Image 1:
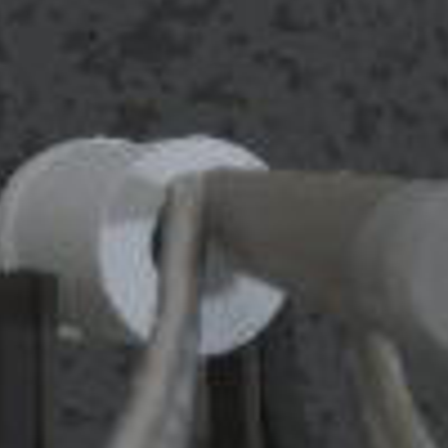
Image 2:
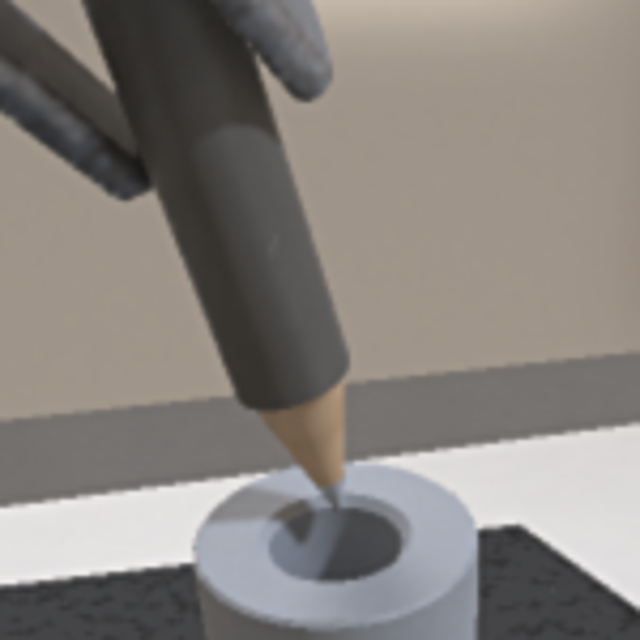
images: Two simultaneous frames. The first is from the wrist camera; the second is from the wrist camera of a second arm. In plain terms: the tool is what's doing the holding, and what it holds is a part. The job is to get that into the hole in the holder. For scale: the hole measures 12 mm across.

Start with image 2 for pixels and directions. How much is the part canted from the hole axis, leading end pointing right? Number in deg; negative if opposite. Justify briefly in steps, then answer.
Leading end at [339, 506]
30 mm back along its center line: [224, 183]
If it were straight, that would be at [314, 163]
The difference has a component of 91.1 px left
At about 13.32 px/mm, that's 91.1 / 13.32 = 6.8 mm
Its back end leans asin(6.8 / 30) = 13° that way, so its leading end points right
Answer: 13
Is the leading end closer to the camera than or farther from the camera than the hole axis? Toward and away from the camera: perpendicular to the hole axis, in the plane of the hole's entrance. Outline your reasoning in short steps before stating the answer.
Image 2: leading end at [339, 506], hole at [335, 536]
Image 1: leading end at [202, 208], hole at [200, 245]
Let g be the gap along the axis, d the offset away from image 2's camera, and s the offset to the right in image 2
s ≈ 0.5 mm
In image 2 it looks 2.6 mm out along the axis: 0.83 g + 0.56 d = 2.6
In image 1 it looks -4.3 mm across the axis (down is positive): -0.99 d - 0.16 s = -4.3
Solving: g = 0.3 mm, d = 4.3 mm
Answer: farther
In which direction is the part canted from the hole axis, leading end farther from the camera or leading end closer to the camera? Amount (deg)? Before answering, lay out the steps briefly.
If it were straight, the part would be seen about 57° from end-on
It's seen about 57° from end-on
Its back end leans 57 - 57 = 0°
Answer: 0 degrees
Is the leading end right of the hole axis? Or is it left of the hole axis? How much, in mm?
right, 0.5 mm
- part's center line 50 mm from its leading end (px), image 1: [297, 232]
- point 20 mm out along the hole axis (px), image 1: [272, 250]
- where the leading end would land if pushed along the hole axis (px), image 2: [339, 508]
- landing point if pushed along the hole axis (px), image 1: [202, 208]
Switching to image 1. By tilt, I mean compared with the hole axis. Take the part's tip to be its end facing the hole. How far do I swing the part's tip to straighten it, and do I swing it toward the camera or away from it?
13°, toward the camera
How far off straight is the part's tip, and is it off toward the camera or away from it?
13°, away from the camera
